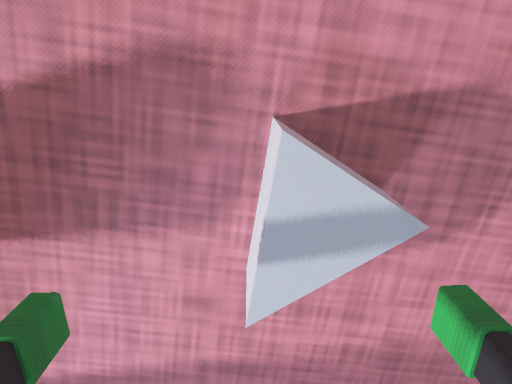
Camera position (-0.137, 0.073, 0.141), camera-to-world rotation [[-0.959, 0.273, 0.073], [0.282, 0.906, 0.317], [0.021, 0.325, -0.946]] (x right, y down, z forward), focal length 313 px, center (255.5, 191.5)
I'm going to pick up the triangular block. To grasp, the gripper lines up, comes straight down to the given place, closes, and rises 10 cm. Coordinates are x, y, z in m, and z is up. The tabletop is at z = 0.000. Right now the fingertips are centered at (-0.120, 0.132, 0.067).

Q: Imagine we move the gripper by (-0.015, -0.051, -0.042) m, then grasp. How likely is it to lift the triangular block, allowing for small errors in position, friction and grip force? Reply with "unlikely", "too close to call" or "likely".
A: unlikely
